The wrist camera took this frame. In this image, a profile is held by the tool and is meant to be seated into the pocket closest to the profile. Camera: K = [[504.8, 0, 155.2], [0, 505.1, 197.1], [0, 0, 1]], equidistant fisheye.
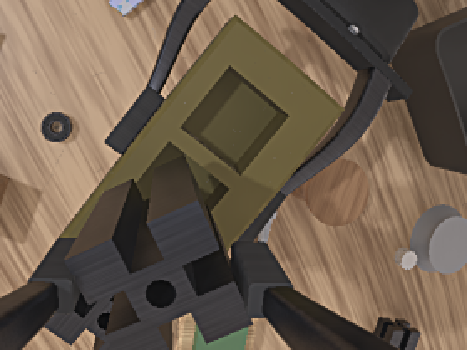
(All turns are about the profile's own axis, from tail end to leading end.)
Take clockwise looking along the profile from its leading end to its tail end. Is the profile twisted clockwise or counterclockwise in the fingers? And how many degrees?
26° clockwise
